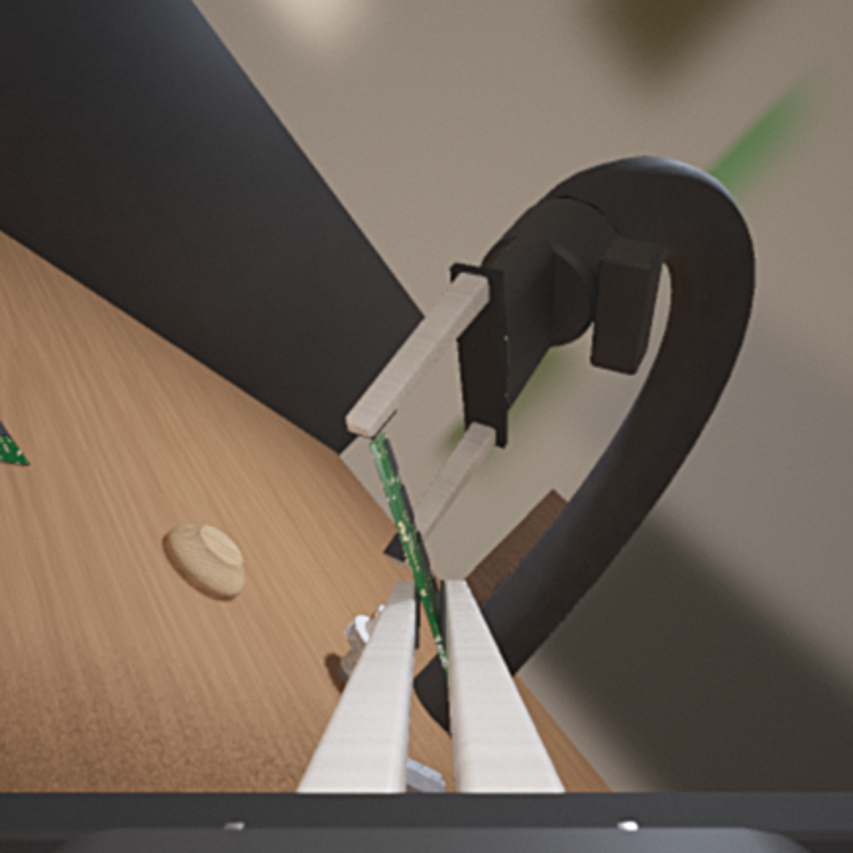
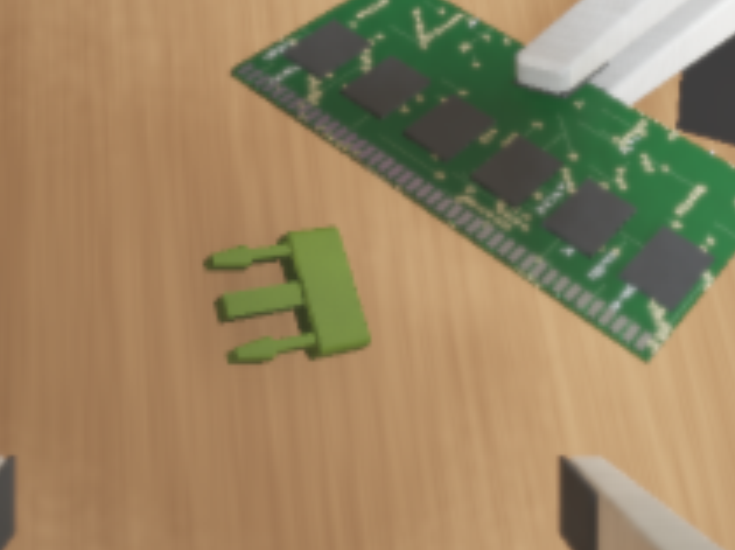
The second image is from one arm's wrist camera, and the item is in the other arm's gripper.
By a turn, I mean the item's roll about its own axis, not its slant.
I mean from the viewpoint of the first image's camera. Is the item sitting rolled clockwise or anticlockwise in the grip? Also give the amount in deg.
Anticlockwise, 18 degrees
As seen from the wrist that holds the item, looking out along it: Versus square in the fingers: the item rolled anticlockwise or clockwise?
Anticlockwise
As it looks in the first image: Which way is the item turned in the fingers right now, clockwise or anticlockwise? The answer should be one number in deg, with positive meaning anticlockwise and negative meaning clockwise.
18
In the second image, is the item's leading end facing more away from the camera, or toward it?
Toward
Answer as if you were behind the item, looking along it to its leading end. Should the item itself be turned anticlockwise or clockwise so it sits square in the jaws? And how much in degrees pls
Clockwise, 18 degrees
